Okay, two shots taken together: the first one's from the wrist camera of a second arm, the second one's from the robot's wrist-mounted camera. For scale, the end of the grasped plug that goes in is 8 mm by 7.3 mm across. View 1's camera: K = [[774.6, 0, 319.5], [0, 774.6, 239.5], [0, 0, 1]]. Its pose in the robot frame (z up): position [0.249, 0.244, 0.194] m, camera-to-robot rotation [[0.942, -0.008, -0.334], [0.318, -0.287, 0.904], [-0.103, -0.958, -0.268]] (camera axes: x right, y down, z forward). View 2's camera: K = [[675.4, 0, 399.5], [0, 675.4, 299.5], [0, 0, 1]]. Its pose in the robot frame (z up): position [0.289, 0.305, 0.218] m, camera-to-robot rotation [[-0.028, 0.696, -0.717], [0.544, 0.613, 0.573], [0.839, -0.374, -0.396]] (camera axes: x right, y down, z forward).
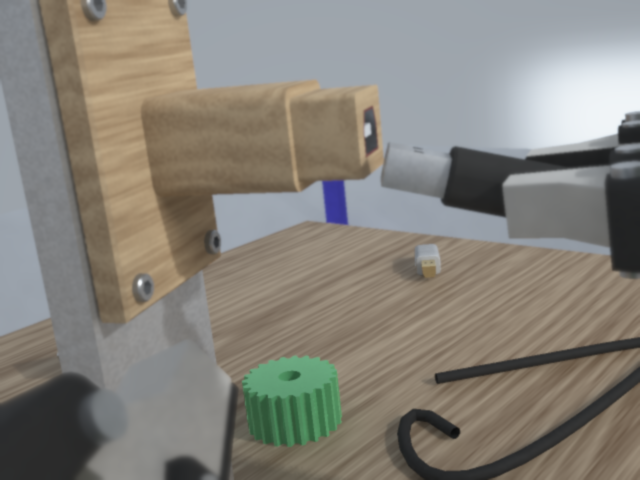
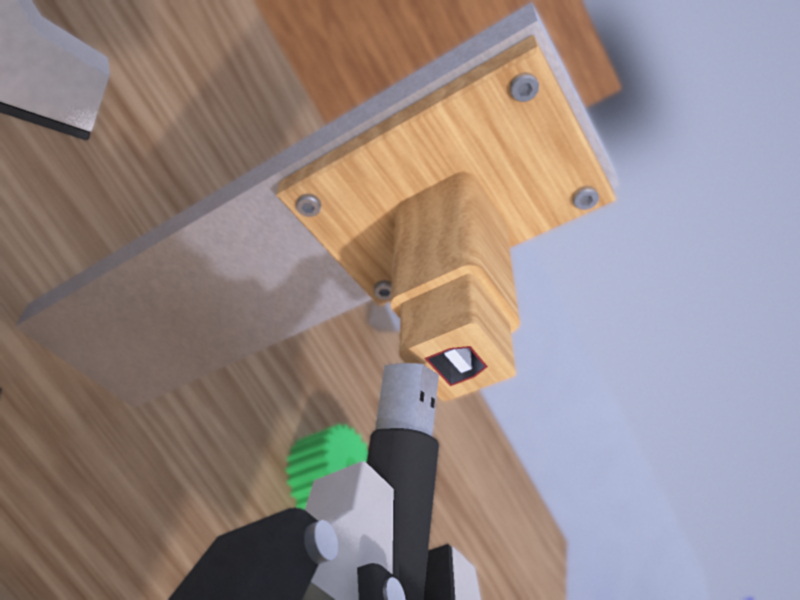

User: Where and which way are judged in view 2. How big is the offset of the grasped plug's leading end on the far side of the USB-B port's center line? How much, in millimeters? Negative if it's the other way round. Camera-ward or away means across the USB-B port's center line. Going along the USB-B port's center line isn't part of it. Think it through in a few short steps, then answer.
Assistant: View 2: leading end at (413, 370), USB-B port at (458, 364)
View 1: leading end at (384, 163), USB-B port at (370, 130)
Let g be the gap along the axis, d the offset away from view 2's camera, and s the offset to the right in view 2
s ≈ -8.1 mm
In view 2 it looks 0.7 mm out along the axis: 0.76 g + 0.65 d + 0.03 s = 0.7
In view 1 it looks 2.4 mm out along the axis: 0.96 g + 0.25 d + 0.1 s = 2.4
Solving: g = 4.3 mm, d = -3.5 mm
=> -3.5
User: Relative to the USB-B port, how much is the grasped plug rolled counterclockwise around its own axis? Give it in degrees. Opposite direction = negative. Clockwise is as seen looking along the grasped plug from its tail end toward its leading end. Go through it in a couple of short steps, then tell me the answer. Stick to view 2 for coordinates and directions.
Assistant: Across its leading end, its midline runs from (396, 371) to (431, 368)
Matched to the USB-B port, that would run from (397, 371) to (430, 368)
So it's rolled about 1° clockwise
=> -1
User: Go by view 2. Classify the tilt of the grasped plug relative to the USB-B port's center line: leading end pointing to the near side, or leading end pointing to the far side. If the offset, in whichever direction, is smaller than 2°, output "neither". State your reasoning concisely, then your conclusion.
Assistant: If it were straight, the grasped plug would be seen about 50° from end-on
It's seen about 71° from end-on
Its tail end leans 71 - 50 = 21° to the far side, so its leading end points to the near side
=> Near side
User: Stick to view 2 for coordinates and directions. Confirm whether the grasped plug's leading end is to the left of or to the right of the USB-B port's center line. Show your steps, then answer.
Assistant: Leading end at (413, 370), USB-B port at (458, 364)
Gap along the axis ≈ 4.2 mm
Pushed straight in, it lands at (413, 352)
Its miss has a component of 44.0 px left
Scale that way ≈ 5.42 px/mm
Offset = 44.0 / 5.42 = 8.1 mm
=> Left
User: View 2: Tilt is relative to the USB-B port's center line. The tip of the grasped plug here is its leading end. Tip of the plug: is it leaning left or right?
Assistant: Right.
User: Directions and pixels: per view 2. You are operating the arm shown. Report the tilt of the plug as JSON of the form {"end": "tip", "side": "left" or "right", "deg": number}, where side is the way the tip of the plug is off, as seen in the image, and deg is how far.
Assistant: {"end": "tip", "side": "right", "deg": 7}
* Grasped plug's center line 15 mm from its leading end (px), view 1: (462, 178)
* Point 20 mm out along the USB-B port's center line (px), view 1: (472, 124)
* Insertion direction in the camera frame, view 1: [-0.94, 0.01, 0.33]
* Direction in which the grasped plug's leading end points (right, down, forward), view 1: [-0.98, -0.19, 0.01]
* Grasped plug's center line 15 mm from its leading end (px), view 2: (403, 453)
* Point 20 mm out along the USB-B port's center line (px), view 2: (462, 457)
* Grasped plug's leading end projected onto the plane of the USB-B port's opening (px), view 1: (362, 164)
